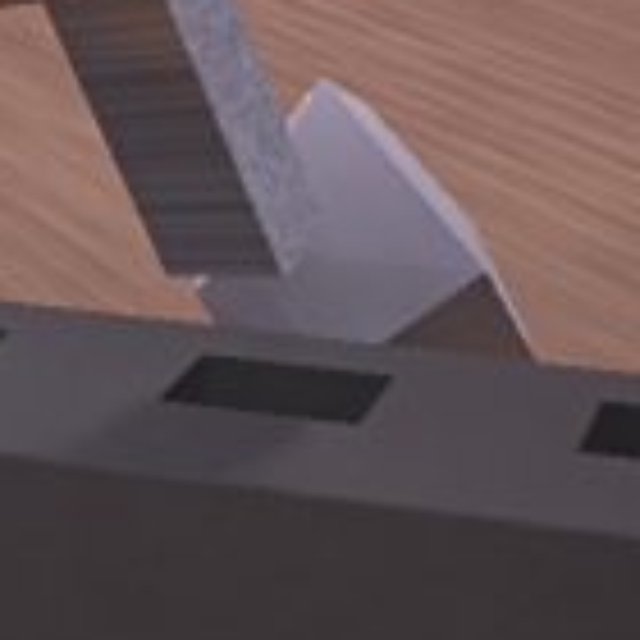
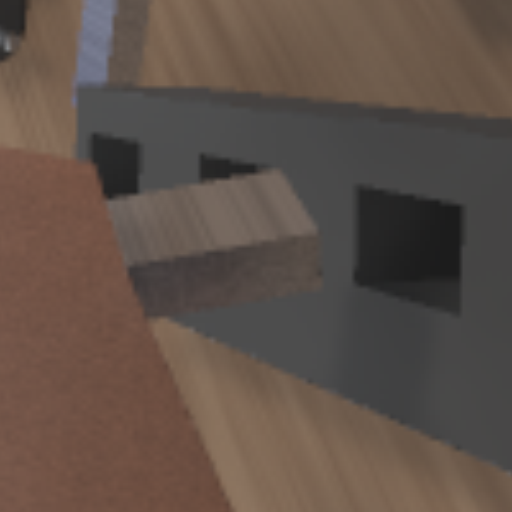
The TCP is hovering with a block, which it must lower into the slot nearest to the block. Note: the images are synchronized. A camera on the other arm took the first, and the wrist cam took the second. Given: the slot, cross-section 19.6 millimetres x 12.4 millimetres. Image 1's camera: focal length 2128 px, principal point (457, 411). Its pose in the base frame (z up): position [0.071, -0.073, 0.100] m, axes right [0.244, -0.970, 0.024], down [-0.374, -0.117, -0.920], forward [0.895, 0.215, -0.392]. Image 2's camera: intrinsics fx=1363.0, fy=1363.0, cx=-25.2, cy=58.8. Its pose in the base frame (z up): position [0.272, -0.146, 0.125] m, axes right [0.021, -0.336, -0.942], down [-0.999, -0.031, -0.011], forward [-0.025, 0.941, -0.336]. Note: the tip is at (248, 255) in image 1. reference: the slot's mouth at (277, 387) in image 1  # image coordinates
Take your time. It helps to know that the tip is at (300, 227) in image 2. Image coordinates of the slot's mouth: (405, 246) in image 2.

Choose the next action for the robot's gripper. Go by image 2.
Swing the block's rear end 8° up in the image and 20° towards the camera, pivoting on its tip. Roll it 20° counterclockwise, as seen from its rear end. Move the block 2.8 mm down in the image and 3.1 mm towards the camera. Then guide it straight in.
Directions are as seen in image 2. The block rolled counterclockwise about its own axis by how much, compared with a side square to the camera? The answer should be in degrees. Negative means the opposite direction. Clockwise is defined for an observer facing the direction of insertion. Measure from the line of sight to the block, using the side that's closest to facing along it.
-33
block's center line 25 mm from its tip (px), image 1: (143, 12)
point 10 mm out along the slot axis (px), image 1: (276, 288)
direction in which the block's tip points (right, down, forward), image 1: [0.32, 0.82, 0.47]
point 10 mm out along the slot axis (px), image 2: (332, 250)
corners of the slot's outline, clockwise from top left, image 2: (356, 184), (463, 205), (459, 316), (354, 283)
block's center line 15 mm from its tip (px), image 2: (174, 249)
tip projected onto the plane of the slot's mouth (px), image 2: (387, 224)
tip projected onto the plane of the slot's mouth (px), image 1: (249, 375)
